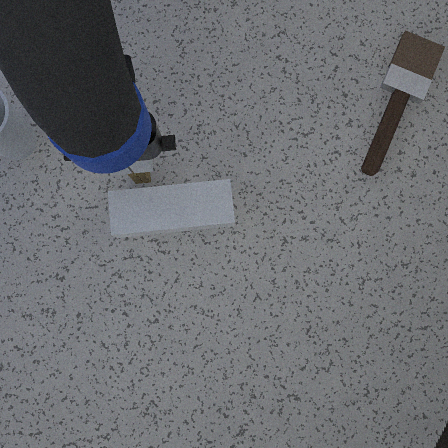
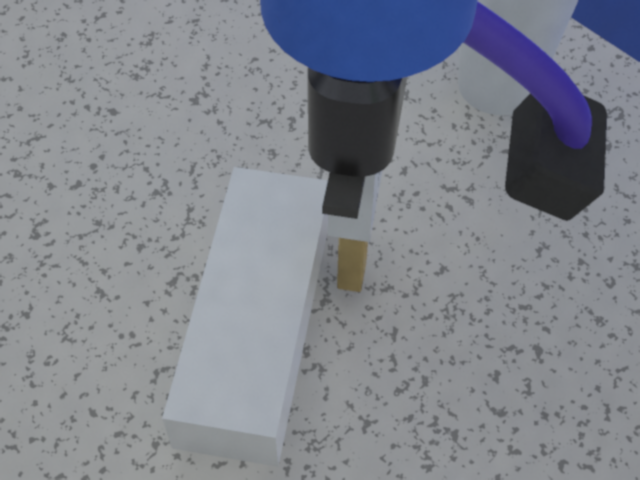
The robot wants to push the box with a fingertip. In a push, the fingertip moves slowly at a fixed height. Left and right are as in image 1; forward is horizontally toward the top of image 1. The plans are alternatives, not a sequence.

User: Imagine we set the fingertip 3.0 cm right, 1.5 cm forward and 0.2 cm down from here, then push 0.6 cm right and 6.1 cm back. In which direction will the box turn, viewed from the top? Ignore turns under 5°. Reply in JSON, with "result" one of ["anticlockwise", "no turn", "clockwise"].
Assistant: {"result": "no turn"}

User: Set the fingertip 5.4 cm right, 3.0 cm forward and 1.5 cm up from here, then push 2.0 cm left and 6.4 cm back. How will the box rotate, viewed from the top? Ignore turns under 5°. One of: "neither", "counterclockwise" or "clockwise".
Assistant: neither

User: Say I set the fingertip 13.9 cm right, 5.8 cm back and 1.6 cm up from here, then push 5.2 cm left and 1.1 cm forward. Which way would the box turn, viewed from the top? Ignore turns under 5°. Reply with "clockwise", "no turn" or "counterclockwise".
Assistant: no turn

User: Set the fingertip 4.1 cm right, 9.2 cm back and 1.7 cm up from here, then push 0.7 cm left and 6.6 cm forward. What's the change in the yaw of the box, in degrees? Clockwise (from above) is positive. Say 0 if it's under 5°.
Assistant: 0

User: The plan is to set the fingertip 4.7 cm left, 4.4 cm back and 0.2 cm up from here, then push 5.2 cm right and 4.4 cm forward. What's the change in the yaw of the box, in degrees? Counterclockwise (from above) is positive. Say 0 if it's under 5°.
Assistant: -29

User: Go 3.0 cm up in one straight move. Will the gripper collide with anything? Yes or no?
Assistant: No

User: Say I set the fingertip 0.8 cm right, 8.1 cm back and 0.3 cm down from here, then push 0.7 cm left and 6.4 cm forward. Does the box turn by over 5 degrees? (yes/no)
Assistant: yes

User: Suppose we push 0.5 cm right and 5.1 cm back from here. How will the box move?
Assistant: It slides, and turns counterclockwise by about 30° (seen from above).

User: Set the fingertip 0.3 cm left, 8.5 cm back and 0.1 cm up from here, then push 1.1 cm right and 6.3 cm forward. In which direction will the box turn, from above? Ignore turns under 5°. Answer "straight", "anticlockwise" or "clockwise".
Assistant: clockwise

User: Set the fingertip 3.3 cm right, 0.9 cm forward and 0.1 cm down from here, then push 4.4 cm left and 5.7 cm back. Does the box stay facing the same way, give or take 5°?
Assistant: No

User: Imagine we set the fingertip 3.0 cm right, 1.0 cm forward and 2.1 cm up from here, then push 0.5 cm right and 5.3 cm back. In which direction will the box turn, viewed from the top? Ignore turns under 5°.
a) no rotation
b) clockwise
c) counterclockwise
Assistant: a

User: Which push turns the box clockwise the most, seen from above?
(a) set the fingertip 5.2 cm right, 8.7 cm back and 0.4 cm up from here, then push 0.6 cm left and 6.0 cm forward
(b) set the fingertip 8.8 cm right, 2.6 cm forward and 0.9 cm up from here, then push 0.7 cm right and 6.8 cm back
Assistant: (b)

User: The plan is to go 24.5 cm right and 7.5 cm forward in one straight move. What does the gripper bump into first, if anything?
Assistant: Nothing

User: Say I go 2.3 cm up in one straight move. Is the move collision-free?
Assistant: Yes.
